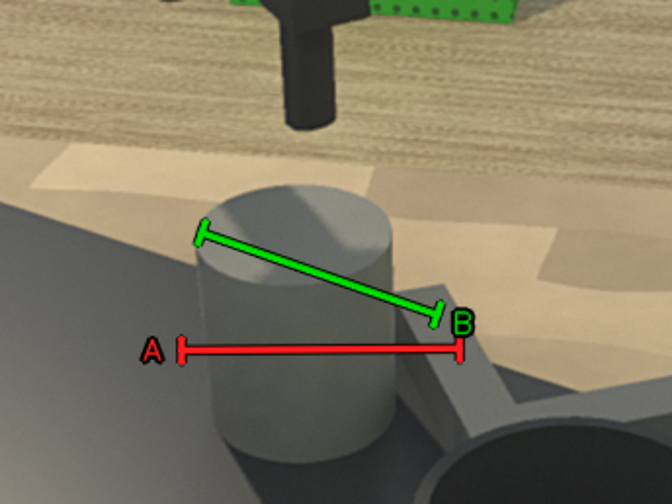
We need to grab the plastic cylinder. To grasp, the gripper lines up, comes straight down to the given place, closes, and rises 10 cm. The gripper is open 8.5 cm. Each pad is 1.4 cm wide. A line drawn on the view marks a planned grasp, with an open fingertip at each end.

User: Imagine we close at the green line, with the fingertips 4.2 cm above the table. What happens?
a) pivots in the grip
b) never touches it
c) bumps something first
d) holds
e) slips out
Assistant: d
